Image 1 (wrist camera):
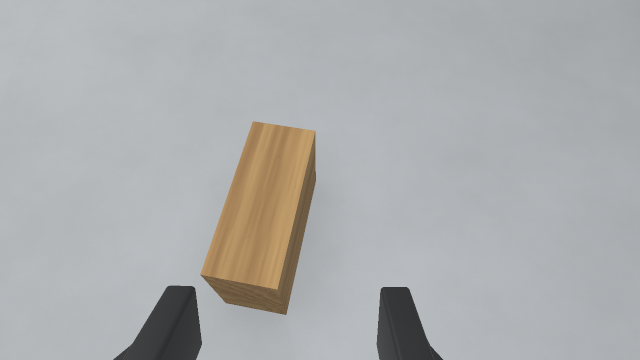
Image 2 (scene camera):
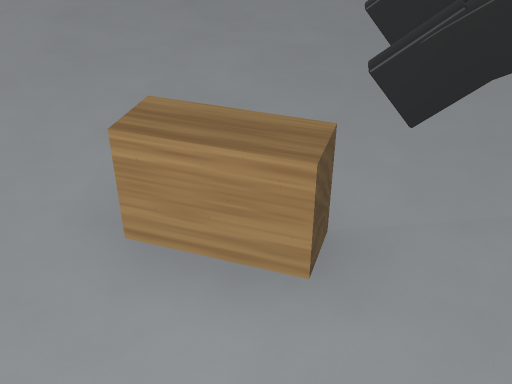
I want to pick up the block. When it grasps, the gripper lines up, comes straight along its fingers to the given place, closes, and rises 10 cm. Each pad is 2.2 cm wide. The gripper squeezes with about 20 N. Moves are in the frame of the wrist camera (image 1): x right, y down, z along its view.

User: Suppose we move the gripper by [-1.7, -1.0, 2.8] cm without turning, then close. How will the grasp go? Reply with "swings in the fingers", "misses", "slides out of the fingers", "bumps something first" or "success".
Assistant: slides out of the fingers

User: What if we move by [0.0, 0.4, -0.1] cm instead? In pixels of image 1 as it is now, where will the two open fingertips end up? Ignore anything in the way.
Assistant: [198, 329] and [378, 330]

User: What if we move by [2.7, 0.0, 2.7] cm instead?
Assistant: [285, 293] and [434, 294]
